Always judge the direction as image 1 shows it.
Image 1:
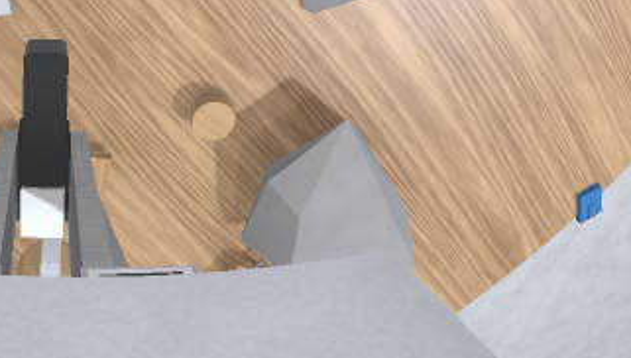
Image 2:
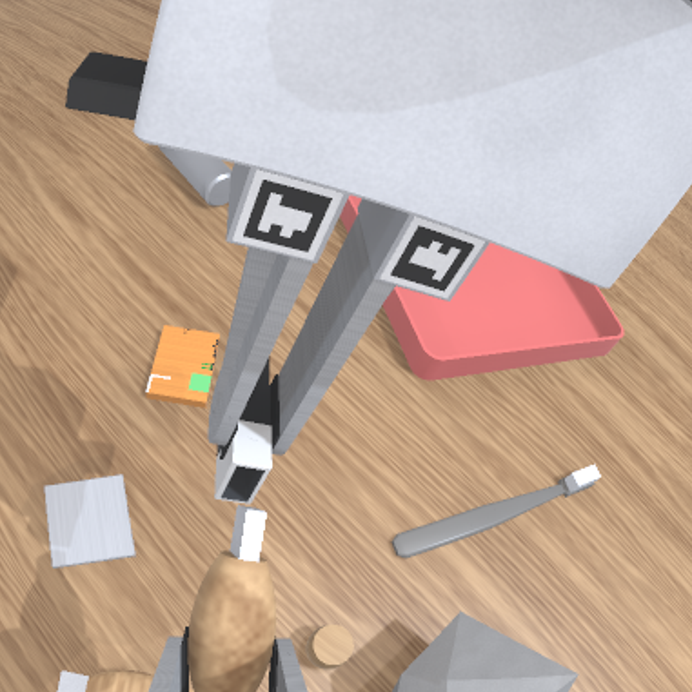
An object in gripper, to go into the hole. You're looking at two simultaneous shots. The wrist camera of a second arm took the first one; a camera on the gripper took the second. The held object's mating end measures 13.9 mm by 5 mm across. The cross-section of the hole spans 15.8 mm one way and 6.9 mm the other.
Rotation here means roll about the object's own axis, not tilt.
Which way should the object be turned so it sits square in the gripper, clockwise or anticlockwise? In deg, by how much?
Clockwise, 10 degrees
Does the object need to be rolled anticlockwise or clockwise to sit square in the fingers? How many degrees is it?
Clockwise, 10 degrees
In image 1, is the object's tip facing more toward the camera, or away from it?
Toward
